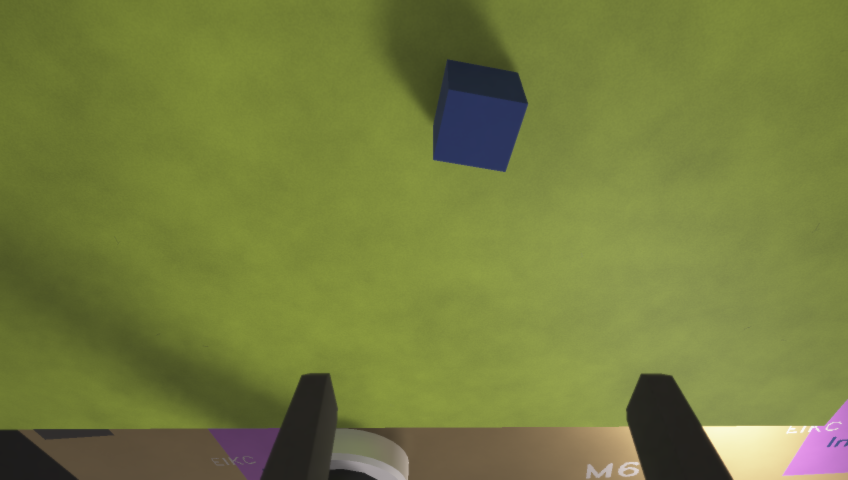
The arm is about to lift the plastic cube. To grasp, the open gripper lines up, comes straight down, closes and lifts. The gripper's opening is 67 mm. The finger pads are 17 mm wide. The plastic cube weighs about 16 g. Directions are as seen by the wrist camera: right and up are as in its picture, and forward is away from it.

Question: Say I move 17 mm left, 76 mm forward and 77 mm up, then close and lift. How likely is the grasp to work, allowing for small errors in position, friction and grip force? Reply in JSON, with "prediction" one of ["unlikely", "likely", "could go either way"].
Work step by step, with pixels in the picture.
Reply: Open fingertips: (325, 126) and (504, 124)
Their height above the table: 7 mm
Way in: a finger hits the plastic cube at (512, 131).
Answer: {"prediction": "unlikely"}

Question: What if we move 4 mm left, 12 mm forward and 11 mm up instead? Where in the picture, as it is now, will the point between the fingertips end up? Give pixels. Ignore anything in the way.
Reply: (459, 333)

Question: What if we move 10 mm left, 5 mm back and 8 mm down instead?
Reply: (440, 438)

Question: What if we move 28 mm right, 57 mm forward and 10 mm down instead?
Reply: (546, 371)
